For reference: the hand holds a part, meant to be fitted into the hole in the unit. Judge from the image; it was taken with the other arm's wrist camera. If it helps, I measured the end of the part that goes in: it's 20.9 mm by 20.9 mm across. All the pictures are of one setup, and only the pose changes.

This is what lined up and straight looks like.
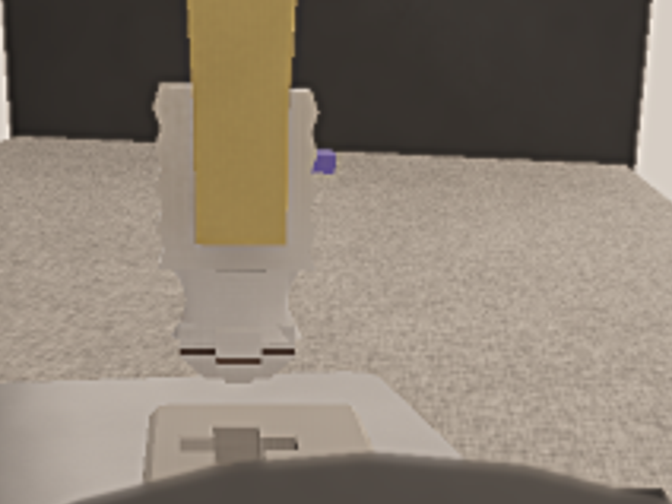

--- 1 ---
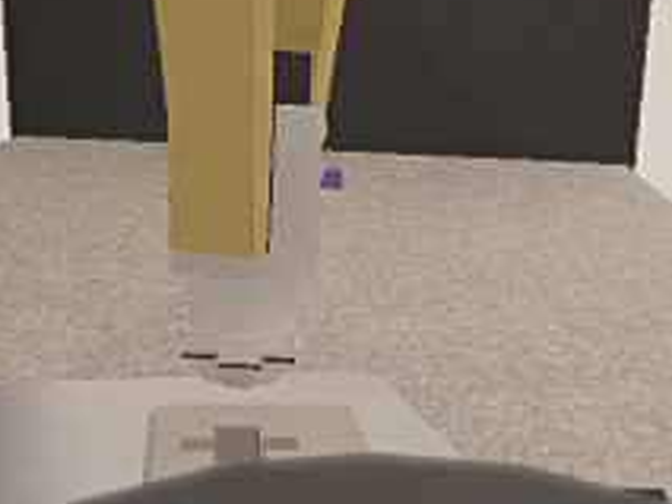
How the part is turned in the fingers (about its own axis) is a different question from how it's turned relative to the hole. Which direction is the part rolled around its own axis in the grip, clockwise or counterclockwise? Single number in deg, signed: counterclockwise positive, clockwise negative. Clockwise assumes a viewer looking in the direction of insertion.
+22
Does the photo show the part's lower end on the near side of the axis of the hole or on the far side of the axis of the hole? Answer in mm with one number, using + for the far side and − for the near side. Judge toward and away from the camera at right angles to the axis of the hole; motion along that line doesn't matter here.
+6
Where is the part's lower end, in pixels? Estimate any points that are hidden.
(237, 380)
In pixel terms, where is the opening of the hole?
(237, 443)
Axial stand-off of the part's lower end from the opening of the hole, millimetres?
11 mm

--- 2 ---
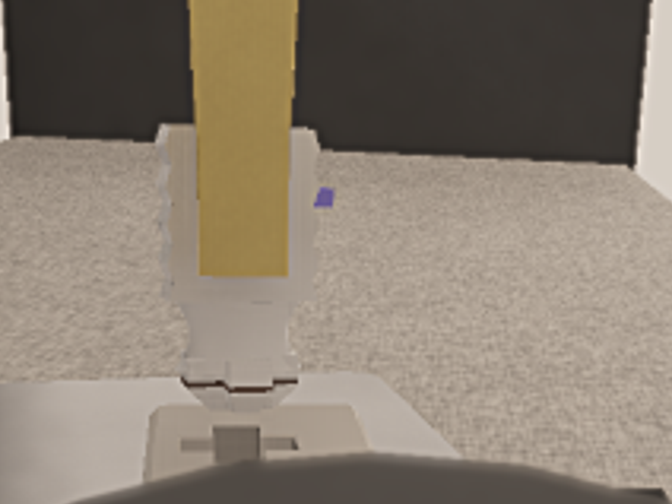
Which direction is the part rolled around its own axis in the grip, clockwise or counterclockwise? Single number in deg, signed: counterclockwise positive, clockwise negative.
+11
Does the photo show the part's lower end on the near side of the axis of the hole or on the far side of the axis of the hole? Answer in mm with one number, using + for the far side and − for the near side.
+2
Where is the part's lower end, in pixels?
(239, 406)
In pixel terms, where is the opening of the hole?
(237, 443)
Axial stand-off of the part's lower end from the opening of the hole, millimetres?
7 mm

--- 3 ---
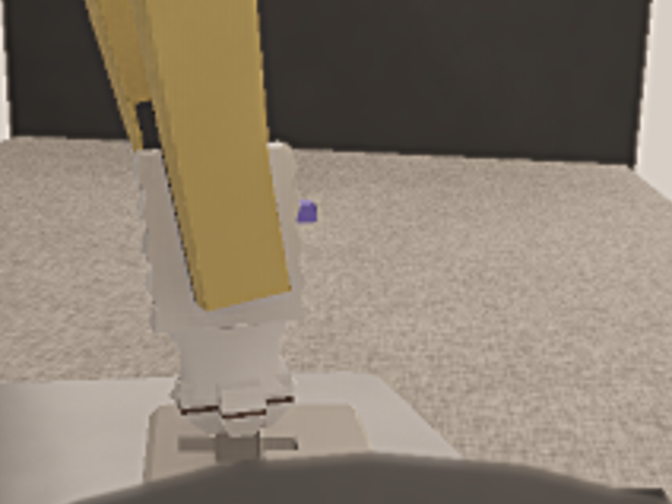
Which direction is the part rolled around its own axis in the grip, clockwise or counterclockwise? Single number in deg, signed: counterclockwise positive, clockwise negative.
-6
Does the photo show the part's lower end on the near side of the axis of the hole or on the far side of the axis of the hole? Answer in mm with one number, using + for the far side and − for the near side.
0
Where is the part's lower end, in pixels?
(237, 427)
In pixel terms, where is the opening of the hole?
(237, 443)
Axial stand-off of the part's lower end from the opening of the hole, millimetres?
3 mm
